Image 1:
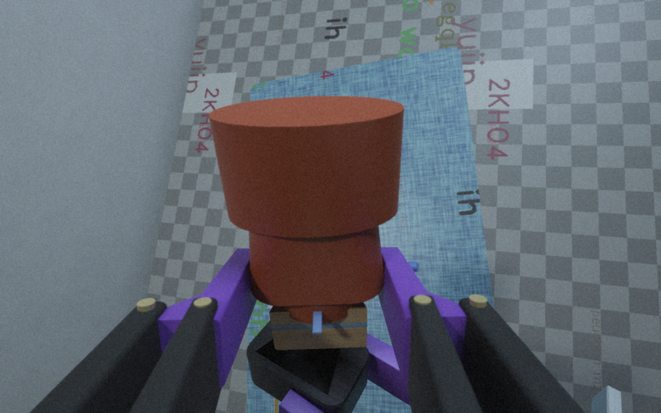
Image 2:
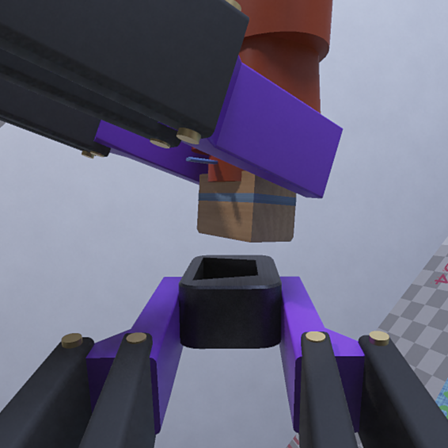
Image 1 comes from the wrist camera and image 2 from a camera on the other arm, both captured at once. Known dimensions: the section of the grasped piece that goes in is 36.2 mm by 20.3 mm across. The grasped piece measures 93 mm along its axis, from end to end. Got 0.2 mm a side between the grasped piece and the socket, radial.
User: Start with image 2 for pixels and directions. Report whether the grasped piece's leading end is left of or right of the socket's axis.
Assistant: Right
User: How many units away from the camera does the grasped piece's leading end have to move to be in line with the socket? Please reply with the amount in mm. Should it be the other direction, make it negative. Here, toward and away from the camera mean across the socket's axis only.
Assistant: 5
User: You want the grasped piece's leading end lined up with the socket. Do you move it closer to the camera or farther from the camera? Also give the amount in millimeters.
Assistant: Farther, 5 mm
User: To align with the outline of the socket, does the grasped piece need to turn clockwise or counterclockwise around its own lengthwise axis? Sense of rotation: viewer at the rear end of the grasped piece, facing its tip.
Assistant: Clockwise
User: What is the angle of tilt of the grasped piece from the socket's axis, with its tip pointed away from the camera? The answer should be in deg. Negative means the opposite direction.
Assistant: -5
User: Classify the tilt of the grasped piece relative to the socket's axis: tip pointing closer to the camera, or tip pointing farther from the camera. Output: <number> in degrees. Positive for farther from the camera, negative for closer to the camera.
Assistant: -5
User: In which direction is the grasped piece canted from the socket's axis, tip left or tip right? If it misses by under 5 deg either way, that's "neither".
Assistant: neither
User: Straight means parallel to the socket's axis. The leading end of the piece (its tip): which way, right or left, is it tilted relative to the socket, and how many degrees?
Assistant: Left, 4°
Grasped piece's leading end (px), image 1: (321, 329)
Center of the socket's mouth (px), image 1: (304, 352)
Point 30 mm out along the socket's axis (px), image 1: (301, 306)
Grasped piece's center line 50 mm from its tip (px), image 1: (314, 229)
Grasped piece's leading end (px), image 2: (247, 237)
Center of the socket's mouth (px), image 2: (227, 267)
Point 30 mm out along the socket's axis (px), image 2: (227, 181)
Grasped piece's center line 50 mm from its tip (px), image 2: (256, 87)
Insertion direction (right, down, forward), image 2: [0.00, 0.99, 0.14]
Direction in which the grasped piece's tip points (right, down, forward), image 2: [-0.06, 1.00, 0.06]
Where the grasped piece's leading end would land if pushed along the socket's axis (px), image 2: (247, 270)
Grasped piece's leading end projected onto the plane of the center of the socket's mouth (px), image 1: (321, 345)
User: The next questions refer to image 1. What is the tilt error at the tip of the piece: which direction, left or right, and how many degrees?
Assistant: Right, 2°
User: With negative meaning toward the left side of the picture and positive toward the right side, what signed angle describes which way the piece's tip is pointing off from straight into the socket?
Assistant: +2°
